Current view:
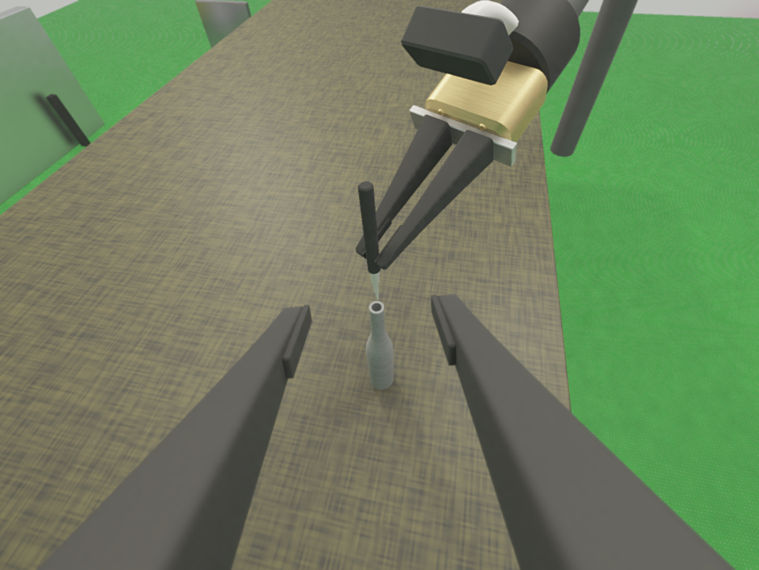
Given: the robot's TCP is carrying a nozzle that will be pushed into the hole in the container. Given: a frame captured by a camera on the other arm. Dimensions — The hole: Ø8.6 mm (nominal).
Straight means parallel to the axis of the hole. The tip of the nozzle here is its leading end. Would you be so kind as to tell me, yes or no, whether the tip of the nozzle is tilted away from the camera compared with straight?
No

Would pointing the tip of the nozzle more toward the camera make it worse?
Yes
